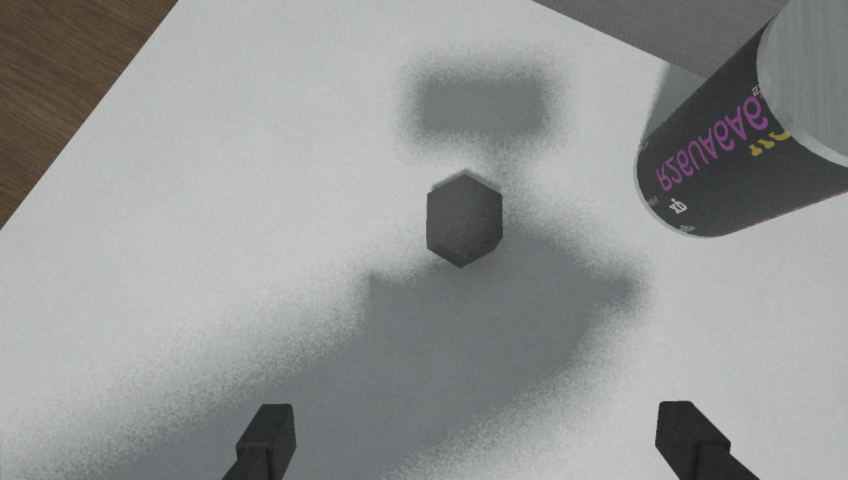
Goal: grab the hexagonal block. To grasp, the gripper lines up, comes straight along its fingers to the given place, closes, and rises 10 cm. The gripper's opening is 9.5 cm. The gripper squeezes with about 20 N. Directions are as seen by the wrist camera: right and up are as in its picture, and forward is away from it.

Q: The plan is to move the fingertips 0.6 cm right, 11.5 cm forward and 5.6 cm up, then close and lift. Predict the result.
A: It's held firmly, and lifts cleanly.

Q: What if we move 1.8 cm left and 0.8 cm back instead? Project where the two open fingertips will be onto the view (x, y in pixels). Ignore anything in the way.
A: (213, 439) and (599, 437)
